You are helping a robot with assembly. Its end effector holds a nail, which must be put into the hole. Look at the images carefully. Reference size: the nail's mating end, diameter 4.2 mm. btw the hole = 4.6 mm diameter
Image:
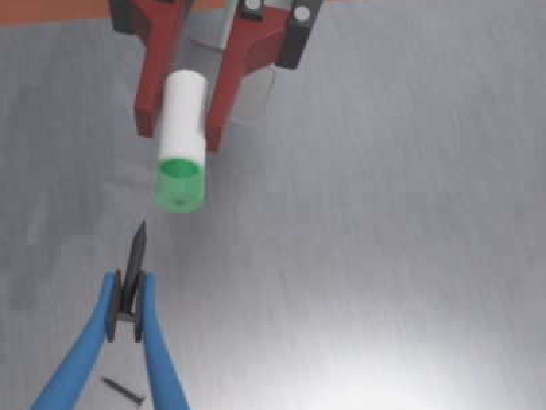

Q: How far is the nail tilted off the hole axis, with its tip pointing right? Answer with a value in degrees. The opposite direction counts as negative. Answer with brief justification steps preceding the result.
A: Tip at [144, 220]
30 mm back along its center line: [123, 314]
If it were straight, that would be at [135, 317]
The difference has a component of 11.4 px left
At about 3.54 px/mm, that's 11.4 / 3.54 = 3.2 mm
Its back end leans asin(3.2 / 30) = 6° that way, so its tip points right
So: 6

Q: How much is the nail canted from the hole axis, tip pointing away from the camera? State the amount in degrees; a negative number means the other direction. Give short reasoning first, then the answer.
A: If it were straight, the nail would be seen about 66° from end-on
It's seen about 65° from end-on
Its back end leans 66 - 65 = 1° toward the camera, so its tip points away from the camera
So: 1
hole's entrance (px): [177, 202]
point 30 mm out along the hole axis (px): [170, 296]
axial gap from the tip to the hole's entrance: 7.1 mm
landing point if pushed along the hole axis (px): [146, 198]
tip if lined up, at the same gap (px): [176, 223]
